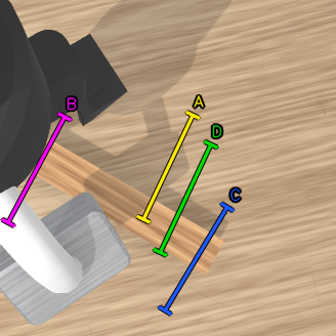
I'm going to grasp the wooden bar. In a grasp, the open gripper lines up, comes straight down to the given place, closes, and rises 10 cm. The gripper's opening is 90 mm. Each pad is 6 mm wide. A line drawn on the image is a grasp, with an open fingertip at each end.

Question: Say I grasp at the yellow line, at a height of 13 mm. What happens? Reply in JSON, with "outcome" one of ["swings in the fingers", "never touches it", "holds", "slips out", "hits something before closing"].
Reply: {"outcome": "hits something before closing"}
